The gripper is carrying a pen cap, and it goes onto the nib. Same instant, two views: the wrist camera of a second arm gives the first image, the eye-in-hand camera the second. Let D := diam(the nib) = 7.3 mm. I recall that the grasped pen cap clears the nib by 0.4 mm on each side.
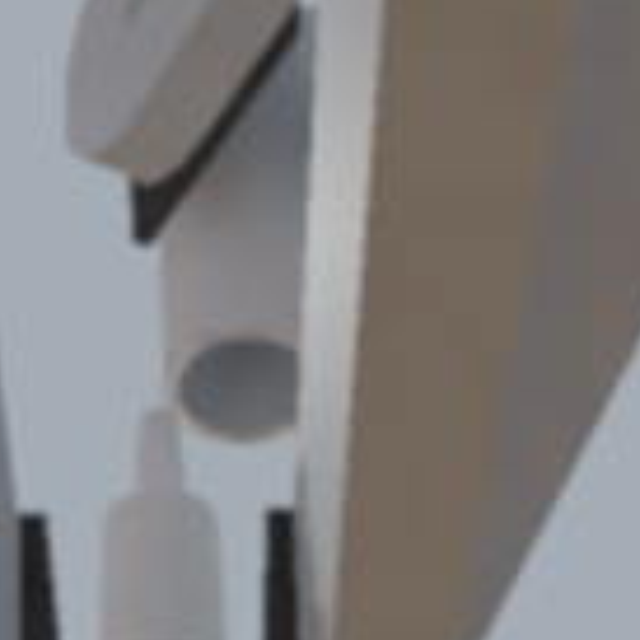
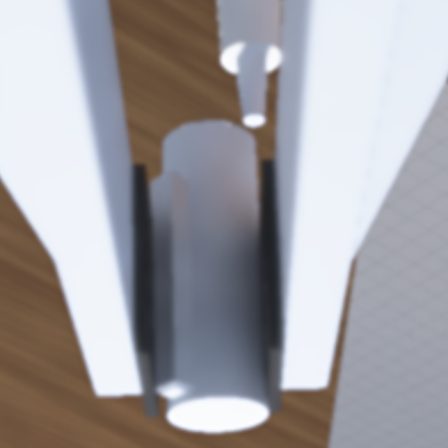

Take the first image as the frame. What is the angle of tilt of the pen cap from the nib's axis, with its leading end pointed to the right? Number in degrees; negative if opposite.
0.0
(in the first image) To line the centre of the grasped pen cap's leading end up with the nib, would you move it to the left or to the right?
Left
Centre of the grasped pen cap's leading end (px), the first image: [246, 388]
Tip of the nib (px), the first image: [158, 420]
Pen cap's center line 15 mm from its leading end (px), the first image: [238, 207]
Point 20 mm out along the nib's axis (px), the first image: [153, 177]
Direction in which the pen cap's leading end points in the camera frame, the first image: [0.02, 0.81, -0.58]
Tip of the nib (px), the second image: [254, 120]
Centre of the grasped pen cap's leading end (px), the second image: [208, 142]
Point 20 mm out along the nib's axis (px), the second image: [261, 286]
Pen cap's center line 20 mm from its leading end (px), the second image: [214, 312]
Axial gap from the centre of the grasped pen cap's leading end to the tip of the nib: 3.4 mm
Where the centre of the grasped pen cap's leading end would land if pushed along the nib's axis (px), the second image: [208, 115]
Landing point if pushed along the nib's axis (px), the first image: [248, 432]
